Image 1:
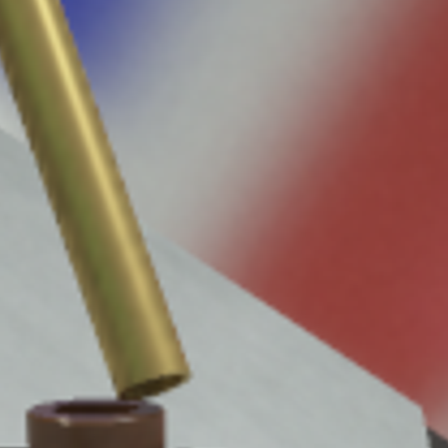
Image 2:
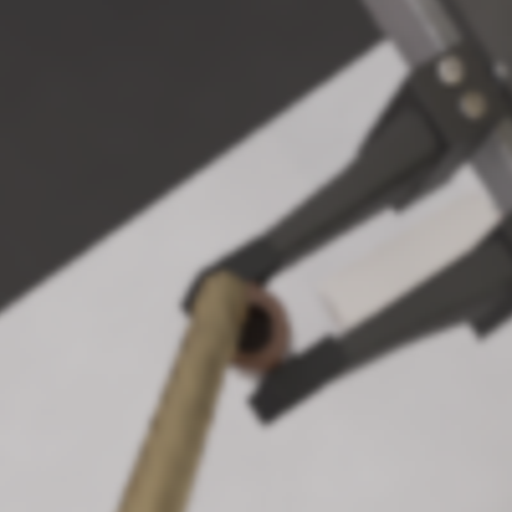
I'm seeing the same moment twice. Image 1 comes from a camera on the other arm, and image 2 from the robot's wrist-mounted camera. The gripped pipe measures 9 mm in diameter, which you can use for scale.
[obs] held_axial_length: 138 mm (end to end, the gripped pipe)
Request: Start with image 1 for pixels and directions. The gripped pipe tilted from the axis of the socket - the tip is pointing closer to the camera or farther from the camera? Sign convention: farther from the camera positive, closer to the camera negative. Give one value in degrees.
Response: -23
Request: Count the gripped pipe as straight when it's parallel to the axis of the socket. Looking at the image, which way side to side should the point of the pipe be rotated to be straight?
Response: Left
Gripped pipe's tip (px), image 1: [155, 387]
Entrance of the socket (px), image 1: [96, 408]
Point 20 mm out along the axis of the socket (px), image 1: [88, 232]
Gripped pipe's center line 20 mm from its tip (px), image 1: [100, 230]
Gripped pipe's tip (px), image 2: [224, 296]
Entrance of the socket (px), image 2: [249, 327]
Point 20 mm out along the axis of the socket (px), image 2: [241, 311]
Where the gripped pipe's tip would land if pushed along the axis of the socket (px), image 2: [225, 298]
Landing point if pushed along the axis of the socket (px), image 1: [155, 408]
